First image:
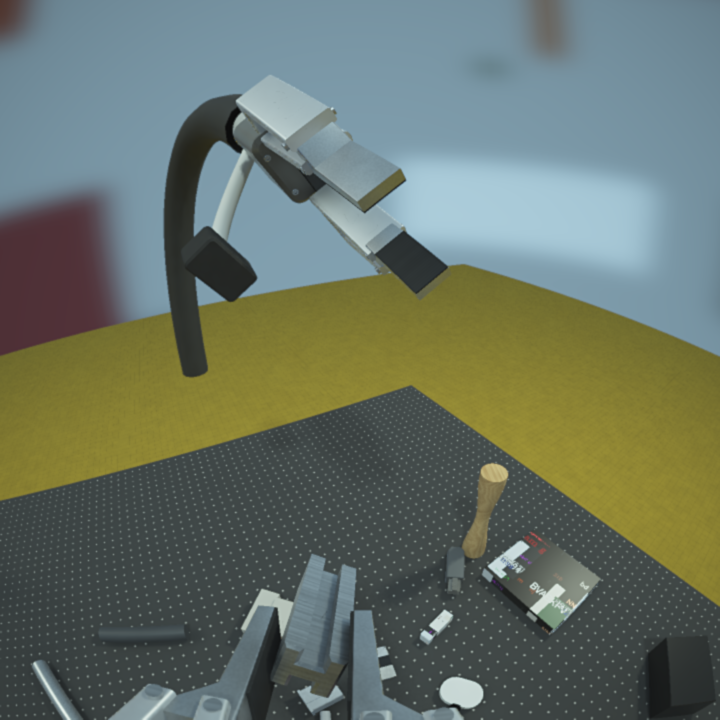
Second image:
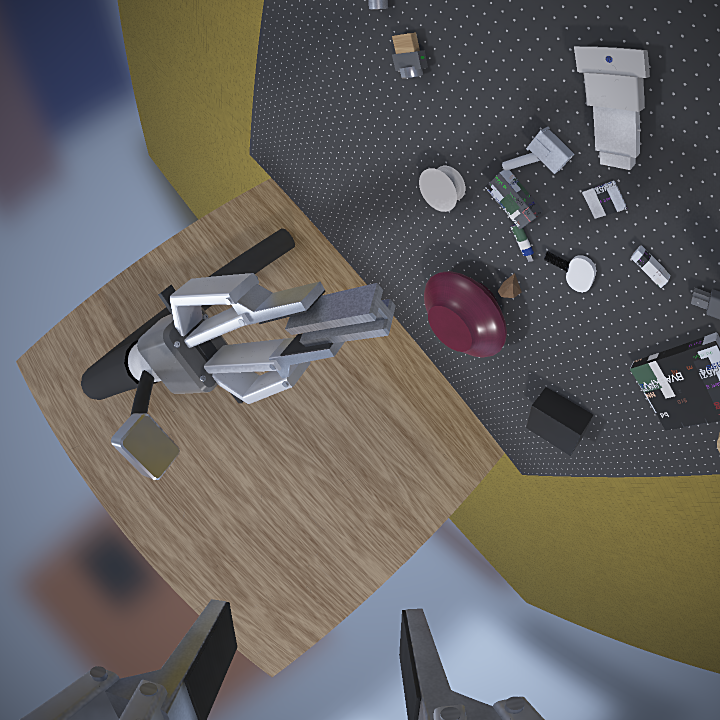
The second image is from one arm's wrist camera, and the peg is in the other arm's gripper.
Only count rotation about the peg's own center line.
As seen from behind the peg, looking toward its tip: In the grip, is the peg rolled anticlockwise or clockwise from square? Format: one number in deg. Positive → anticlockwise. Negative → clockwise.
-20

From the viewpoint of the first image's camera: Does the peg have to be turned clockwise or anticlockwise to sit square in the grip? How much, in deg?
20° anticlockwise
